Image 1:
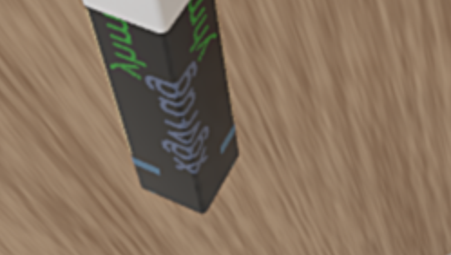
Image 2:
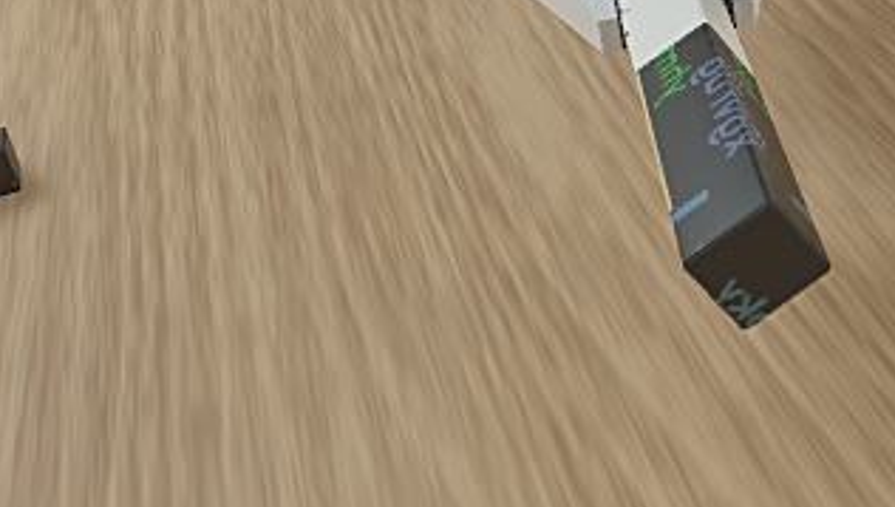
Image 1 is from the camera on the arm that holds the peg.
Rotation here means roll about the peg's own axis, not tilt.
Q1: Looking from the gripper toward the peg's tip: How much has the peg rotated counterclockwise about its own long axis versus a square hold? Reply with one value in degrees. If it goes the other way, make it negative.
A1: -28

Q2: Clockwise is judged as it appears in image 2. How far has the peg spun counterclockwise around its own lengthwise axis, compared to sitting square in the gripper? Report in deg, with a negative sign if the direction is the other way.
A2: 28

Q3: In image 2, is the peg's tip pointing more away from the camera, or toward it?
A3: Toward
